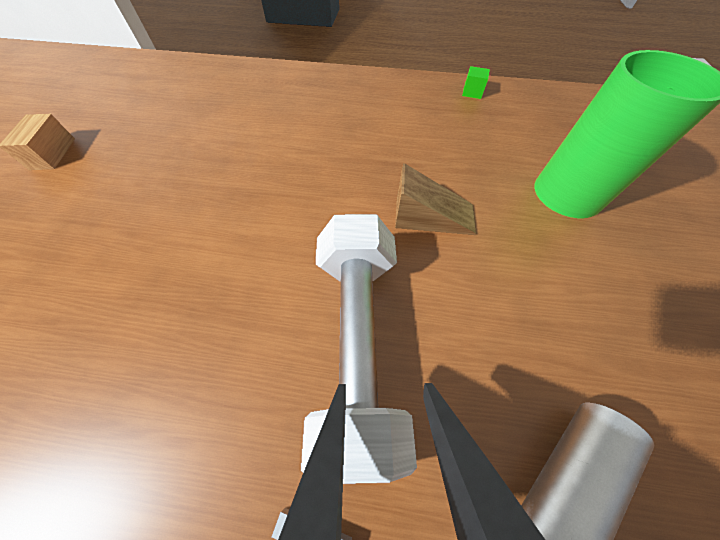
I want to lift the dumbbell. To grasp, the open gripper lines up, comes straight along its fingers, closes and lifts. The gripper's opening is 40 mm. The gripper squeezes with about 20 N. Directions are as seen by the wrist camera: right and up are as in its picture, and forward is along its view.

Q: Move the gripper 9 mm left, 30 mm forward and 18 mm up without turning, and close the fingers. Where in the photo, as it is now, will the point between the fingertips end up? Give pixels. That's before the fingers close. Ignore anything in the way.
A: (366, 340)

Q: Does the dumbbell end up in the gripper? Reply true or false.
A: false

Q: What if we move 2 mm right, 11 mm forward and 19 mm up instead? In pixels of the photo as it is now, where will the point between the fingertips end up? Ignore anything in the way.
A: (386, 347)

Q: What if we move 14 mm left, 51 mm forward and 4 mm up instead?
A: (358, 352)
